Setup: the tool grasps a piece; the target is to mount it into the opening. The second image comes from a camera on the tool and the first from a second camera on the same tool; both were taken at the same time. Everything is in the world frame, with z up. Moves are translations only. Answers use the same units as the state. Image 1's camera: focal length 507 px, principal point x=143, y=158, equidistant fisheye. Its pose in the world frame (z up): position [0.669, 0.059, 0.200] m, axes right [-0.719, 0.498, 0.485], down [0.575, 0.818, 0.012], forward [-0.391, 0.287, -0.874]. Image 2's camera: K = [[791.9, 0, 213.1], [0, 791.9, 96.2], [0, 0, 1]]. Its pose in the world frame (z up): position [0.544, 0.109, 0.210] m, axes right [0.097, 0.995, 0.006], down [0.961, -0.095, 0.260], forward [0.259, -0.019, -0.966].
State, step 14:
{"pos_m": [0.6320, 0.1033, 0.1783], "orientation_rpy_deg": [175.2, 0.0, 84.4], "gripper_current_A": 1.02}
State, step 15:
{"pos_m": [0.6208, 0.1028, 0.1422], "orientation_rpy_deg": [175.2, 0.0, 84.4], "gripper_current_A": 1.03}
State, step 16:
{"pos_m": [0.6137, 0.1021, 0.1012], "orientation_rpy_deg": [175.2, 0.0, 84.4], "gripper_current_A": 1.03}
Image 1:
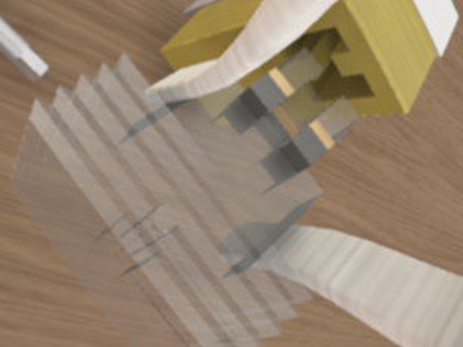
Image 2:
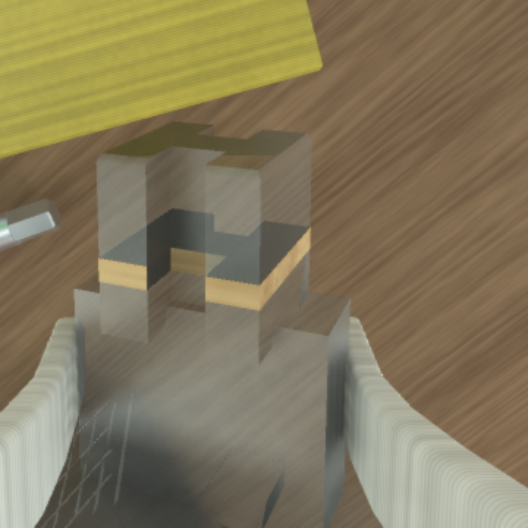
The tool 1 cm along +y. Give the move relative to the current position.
[0.0000, 0.0100, 0.0000]
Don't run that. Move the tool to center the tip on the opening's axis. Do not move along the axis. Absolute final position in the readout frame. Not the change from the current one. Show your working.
Now at [0.6137, 0.1021, 0.1012]
Move by [0.0005, -0.0028, 0.0009]
x: 0.6137 + 0.0005 = 0.6142
y: 0.1021 - 0.0028 = 0.0993
z: 0.1012 + 0.0009 = 0.1021
Answer: [0.6142, 0.0993, 0.1021]
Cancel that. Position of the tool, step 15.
[0.6208, 0.1028, 0.1422]
